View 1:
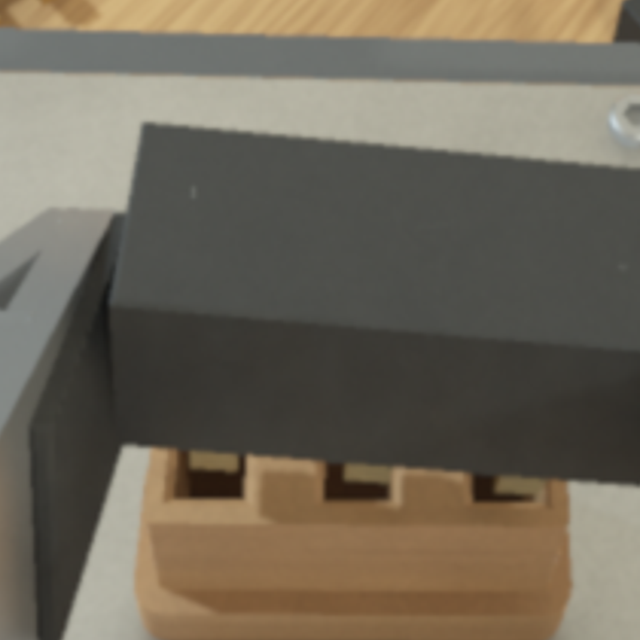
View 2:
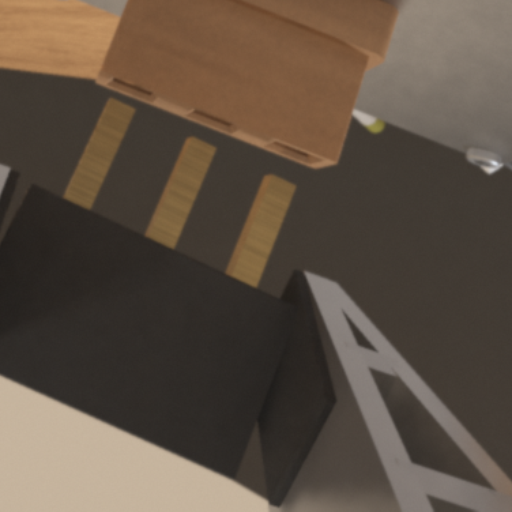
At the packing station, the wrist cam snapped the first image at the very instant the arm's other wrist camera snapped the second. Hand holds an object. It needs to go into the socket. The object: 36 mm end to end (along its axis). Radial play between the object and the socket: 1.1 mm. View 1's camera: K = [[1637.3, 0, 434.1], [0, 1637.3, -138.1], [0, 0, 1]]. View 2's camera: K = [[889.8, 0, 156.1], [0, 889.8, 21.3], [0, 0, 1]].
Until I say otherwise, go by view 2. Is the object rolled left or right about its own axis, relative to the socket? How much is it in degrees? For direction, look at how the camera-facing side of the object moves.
Right, 2°
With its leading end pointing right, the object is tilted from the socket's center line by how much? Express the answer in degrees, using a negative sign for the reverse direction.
4
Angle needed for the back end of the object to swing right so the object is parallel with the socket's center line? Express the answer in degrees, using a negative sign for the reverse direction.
4
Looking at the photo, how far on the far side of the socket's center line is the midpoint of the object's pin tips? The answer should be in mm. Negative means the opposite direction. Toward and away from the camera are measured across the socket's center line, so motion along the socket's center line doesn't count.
-1.2
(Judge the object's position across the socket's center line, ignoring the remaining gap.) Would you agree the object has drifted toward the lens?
Yes
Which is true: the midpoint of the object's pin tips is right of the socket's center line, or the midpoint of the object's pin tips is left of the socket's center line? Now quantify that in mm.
Left, 0.5 mm
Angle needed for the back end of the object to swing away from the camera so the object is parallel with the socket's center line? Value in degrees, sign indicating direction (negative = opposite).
1
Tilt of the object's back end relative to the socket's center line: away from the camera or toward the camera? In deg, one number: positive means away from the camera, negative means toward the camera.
-1
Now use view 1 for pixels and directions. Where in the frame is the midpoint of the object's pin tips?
(367, 458)
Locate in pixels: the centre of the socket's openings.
(359, 462)
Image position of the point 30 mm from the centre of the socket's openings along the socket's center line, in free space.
(369, 288)
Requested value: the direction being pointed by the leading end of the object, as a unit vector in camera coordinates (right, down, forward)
[-0.12, 0.66, 0.74]
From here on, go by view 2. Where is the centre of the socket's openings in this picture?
(212, 121)
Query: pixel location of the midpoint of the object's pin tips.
(201, 143)
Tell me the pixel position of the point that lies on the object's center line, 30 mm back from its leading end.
(108, 359)
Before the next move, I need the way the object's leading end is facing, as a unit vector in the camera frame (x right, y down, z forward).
[0.41, -0.87, 0.27]
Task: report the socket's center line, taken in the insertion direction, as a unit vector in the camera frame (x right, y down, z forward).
[0.34, -0.90, 0.26]
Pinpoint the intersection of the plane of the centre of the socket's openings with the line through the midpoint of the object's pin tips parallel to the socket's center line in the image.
(210, 118)
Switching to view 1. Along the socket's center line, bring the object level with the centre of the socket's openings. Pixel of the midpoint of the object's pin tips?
(366, 475)
